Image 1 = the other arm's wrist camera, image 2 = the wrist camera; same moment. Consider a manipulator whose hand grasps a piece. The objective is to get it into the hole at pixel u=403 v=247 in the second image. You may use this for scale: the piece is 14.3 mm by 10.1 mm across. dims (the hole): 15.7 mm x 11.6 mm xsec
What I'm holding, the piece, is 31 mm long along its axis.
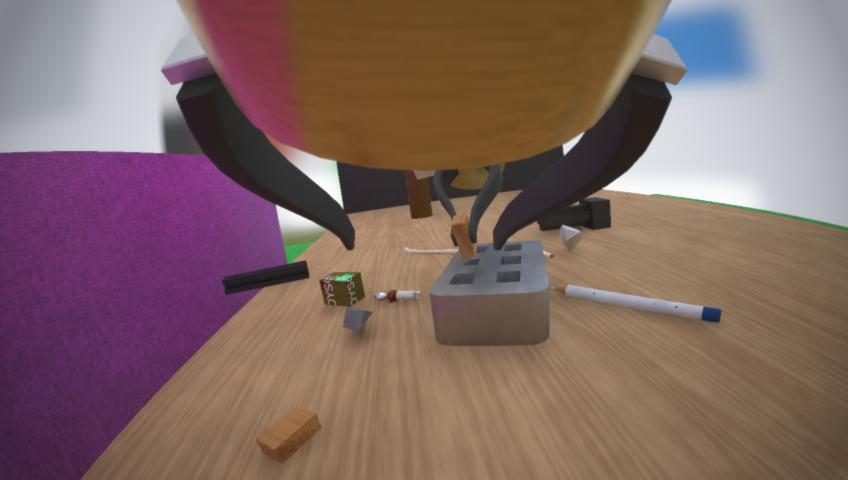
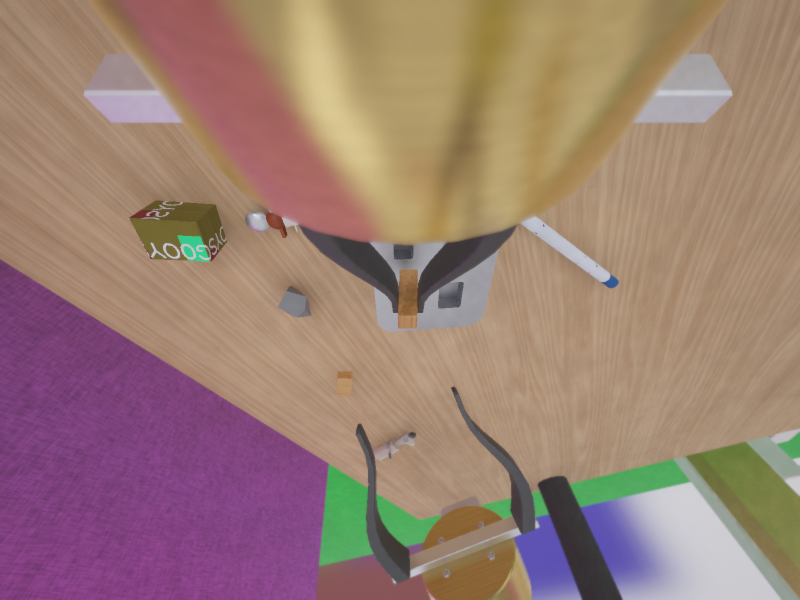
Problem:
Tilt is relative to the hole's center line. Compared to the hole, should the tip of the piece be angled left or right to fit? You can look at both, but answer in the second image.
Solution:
Left.
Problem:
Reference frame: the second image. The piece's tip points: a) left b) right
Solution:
b
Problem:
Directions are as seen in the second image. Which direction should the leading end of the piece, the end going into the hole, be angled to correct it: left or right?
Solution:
left
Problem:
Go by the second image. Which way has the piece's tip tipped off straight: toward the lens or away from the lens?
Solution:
Toward the lens, by 18°.
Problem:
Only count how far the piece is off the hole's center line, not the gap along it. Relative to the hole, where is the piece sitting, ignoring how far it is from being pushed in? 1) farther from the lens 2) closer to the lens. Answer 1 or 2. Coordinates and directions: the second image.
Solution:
1
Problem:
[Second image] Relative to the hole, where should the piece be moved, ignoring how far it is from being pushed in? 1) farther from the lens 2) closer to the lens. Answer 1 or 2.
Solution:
2
